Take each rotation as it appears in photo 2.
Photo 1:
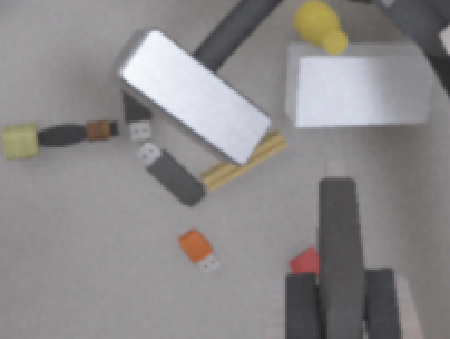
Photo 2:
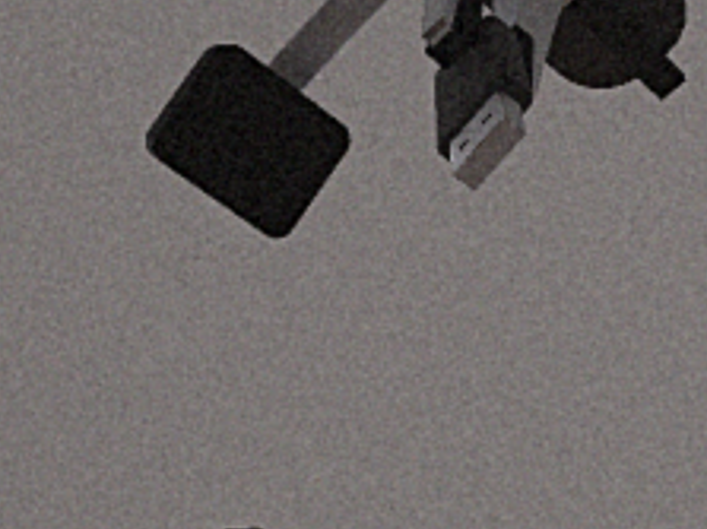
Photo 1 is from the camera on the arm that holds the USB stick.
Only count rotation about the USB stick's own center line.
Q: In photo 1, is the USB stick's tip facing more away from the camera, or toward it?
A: away
